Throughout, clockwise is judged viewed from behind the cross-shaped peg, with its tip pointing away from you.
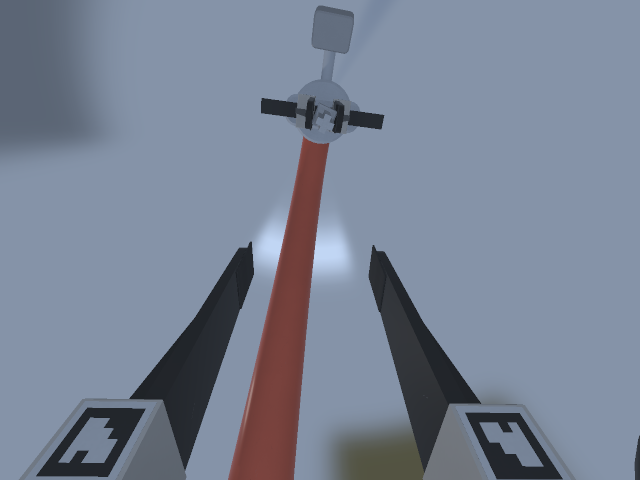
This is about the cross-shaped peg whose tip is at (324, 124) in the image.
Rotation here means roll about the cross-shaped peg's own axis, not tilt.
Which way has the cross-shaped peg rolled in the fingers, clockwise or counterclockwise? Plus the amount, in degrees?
16° counterclockwise
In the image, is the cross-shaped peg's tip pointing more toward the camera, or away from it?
Toward
